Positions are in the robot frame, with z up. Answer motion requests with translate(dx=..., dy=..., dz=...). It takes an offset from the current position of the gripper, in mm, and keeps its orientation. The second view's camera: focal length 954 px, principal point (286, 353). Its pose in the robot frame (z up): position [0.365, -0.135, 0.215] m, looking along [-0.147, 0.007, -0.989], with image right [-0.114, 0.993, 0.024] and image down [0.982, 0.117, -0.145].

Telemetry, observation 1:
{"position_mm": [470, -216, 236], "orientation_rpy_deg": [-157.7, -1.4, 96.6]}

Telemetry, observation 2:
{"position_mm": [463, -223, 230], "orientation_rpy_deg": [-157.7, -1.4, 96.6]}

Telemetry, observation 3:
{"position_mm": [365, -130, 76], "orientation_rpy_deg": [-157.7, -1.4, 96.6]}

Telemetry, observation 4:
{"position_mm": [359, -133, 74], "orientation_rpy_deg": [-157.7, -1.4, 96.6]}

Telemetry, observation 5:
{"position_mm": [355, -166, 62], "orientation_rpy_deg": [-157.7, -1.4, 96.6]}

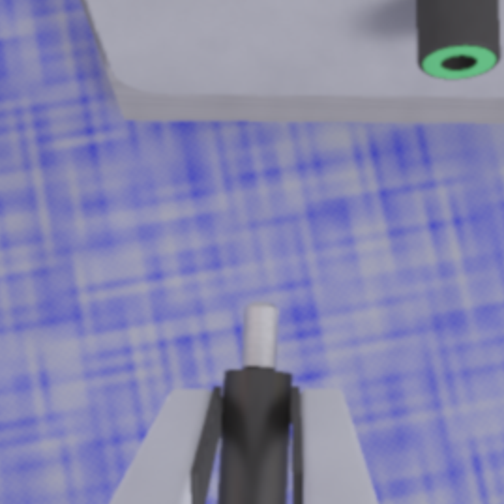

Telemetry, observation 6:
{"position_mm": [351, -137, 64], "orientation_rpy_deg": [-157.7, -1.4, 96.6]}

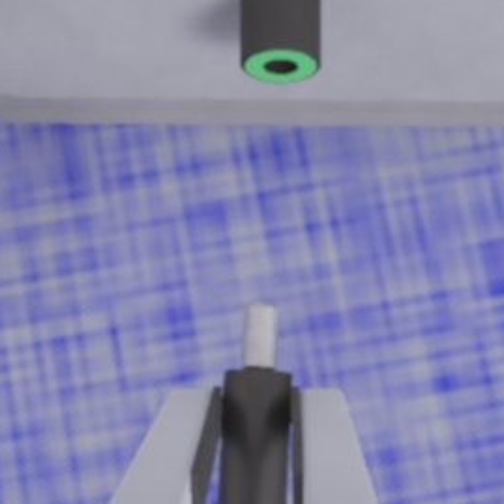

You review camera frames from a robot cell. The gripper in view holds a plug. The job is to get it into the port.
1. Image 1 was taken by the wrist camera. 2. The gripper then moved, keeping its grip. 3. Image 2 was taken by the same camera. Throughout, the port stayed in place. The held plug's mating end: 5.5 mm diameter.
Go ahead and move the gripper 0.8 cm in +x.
translate(dx=8, dy=0, dz=0)

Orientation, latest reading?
[-157.7, -1.4, 96.6]

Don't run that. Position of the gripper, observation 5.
[355, -166, 62]

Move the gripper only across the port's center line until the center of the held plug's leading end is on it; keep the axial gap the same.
translate(dx=0, dy=3, dz=4)
